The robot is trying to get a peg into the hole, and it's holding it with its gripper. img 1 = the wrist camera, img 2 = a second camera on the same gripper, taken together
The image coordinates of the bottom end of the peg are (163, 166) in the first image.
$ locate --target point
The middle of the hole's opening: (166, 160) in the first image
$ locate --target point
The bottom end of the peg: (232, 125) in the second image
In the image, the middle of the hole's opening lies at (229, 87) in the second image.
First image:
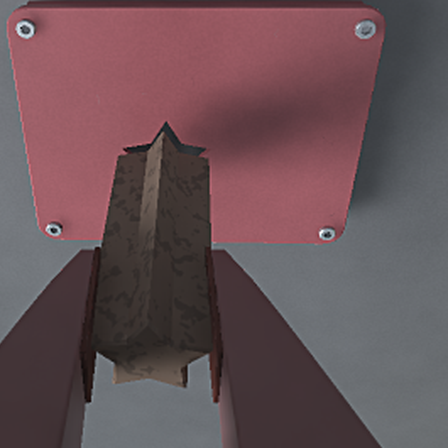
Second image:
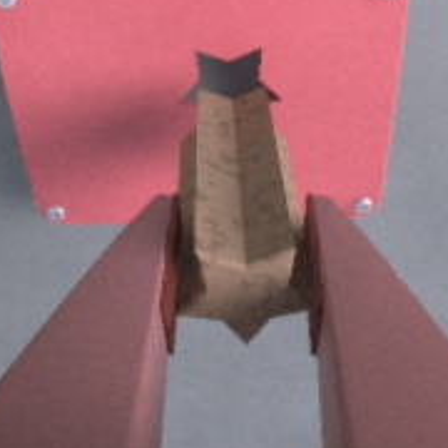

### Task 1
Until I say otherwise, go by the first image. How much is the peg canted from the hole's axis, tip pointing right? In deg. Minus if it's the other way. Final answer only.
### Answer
1
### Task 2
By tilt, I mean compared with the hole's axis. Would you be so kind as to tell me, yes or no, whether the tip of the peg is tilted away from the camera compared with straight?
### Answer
No
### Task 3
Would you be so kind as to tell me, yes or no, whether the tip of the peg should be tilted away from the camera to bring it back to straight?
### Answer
Yes
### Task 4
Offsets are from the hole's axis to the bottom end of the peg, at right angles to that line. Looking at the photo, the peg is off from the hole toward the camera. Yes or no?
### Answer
Yes
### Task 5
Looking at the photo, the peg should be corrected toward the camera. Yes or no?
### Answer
No
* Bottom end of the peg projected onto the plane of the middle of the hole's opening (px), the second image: (232, 102)
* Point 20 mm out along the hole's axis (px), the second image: (230, 140)
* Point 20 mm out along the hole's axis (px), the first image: (164, 205)
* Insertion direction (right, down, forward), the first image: [0.04, -0.48, 0.88]
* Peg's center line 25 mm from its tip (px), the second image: (237, 190)
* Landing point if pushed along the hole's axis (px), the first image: (164, 148)
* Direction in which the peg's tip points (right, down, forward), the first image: [0.06, -0.58, 0.81]
